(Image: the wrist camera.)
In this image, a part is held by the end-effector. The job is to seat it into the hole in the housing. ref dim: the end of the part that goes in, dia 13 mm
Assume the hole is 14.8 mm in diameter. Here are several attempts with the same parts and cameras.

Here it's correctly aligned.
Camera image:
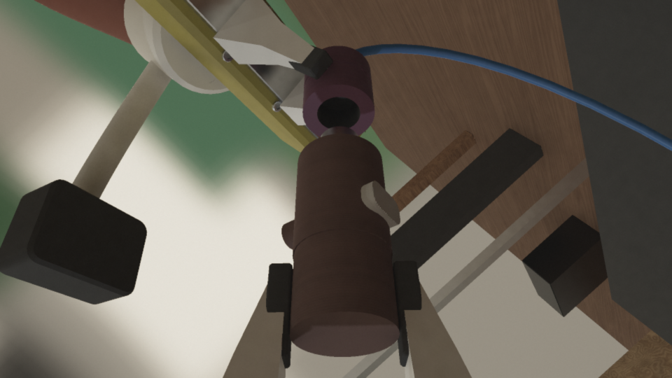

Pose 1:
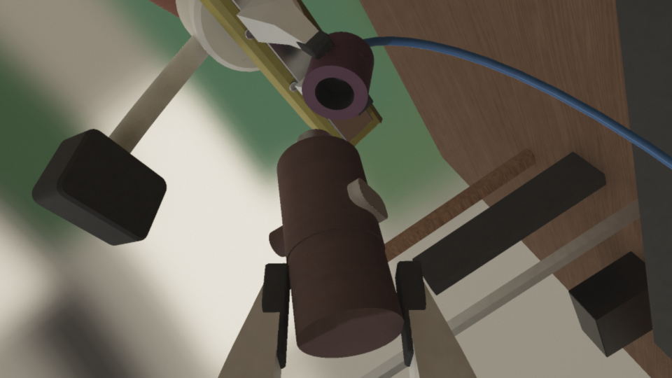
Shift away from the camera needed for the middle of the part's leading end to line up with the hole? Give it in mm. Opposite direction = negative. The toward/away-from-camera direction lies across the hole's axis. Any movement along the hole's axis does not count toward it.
2.1
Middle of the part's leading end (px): [314, 143]

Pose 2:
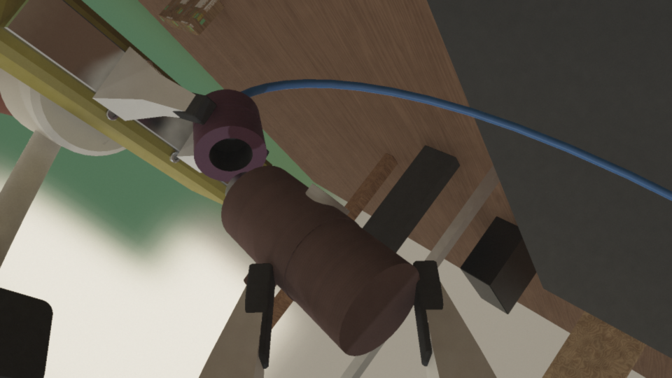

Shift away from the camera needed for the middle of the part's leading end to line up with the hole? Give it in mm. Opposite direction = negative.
-1.4
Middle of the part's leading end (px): [242, 189]

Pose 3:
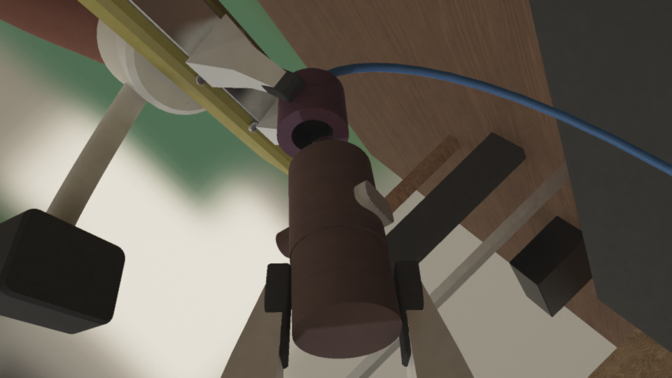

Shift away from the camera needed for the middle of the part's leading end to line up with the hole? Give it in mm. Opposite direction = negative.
0.5
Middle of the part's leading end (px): [327, 150]

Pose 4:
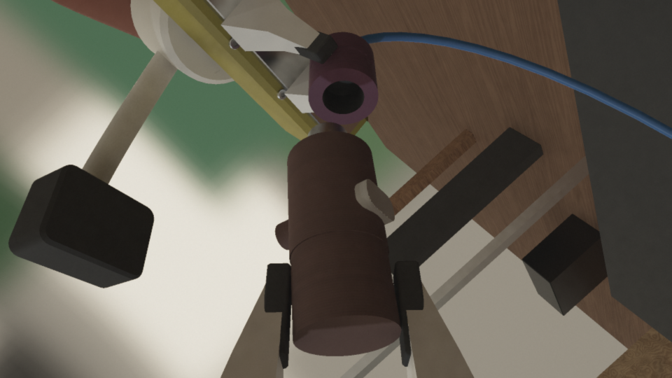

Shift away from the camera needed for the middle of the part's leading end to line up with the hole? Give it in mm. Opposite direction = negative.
1.5
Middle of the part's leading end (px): [327, 136]

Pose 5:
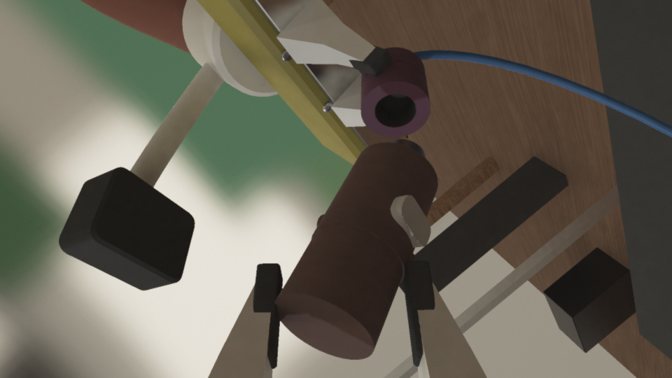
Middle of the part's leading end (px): [406, 154]
